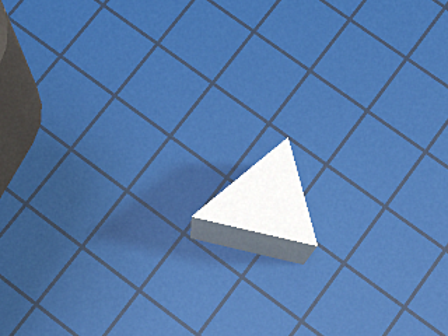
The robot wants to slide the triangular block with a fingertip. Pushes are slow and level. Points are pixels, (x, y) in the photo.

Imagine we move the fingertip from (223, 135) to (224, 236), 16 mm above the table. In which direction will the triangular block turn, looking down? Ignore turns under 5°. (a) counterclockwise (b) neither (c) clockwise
a
